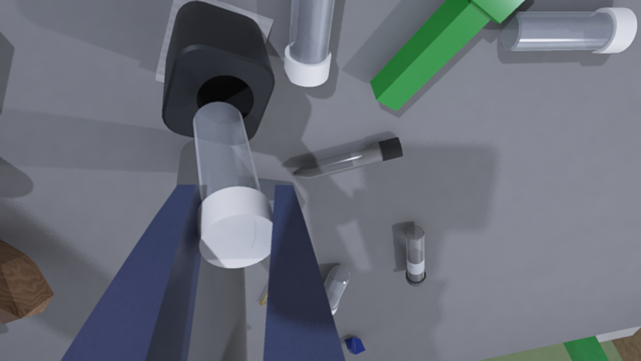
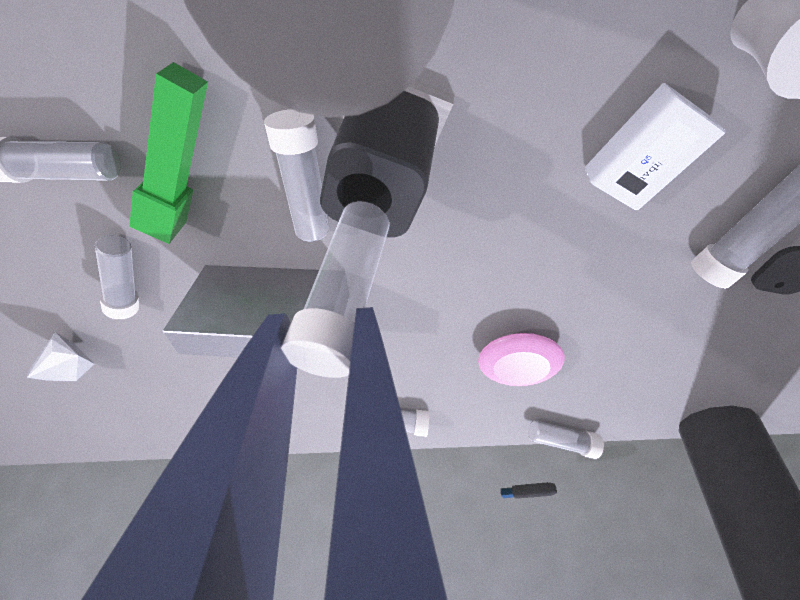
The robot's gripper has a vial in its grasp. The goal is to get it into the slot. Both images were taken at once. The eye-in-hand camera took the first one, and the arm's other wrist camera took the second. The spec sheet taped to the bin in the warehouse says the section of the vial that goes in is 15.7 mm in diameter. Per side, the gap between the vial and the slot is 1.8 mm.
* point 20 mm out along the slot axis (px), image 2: (351, 238)
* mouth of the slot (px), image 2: (364, 196)
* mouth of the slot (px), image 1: (225, 100)
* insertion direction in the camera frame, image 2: [0.15, -0.81, 0.57]
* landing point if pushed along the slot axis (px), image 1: (216, 103)
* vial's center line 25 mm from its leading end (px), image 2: (346, 277)
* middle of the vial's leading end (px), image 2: (366, 218)

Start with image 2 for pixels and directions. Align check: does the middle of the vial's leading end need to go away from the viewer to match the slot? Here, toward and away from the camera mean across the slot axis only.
yes

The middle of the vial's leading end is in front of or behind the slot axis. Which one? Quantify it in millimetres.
1.8 mm in front
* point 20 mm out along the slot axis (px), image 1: (229, 134)
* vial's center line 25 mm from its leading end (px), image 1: (226, 169)
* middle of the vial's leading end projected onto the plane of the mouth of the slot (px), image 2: (373, 195)
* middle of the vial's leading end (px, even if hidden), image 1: (218, 121)
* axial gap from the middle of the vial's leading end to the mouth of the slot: 11.3 mm

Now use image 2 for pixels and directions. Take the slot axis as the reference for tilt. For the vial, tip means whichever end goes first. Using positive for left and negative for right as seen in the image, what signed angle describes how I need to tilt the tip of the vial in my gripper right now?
3°
